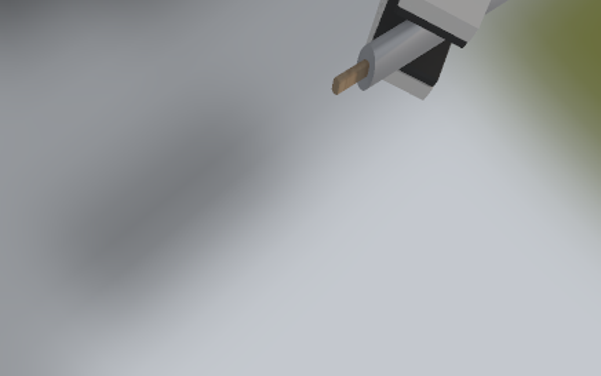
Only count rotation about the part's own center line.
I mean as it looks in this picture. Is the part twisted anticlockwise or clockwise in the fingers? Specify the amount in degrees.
15° anticlockwise
